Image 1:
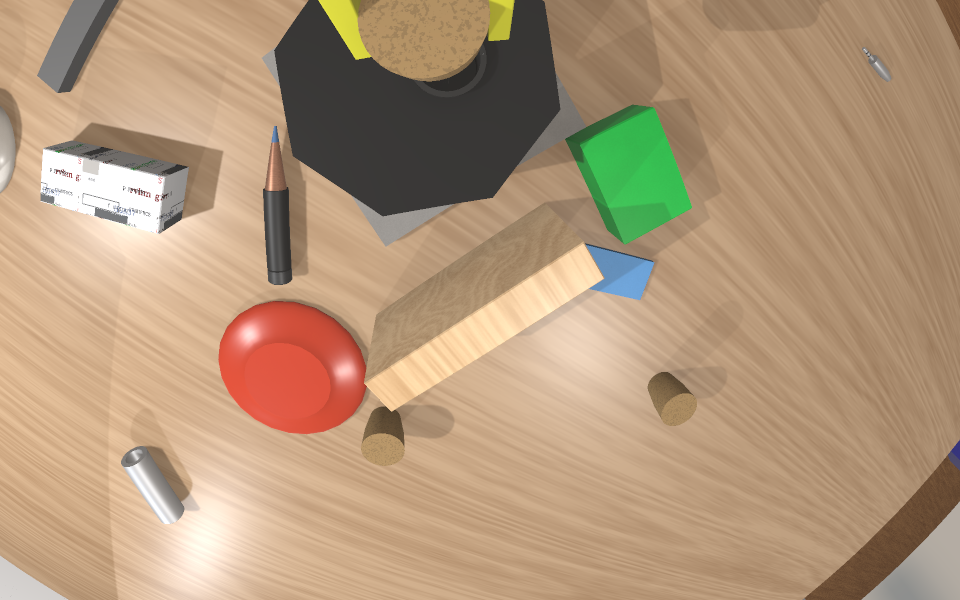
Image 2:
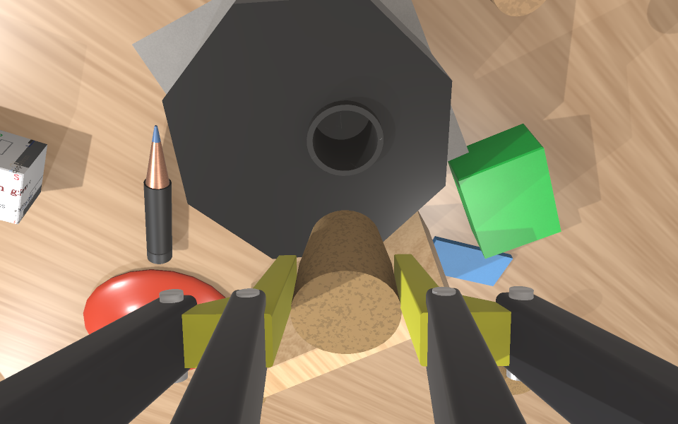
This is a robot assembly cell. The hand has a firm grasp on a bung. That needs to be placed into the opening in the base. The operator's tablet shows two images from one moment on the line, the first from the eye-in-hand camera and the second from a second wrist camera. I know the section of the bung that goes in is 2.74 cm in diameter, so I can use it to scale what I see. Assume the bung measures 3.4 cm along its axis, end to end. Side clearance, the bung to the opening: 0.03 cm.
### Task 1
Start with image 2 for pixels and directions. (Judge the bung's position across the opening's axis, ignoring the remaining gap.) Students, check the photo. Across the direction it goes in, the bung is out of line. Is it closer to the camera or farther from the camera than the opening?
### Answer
Farther

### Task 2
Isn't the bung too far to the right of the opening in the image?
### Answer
No

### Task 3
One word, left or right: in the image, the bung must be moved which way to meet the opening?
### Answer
right

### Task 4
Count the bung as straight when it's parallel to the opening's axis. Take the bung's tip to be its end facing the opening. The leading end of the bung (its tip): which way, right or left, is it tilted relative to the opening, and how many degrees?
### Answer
Right, 3°
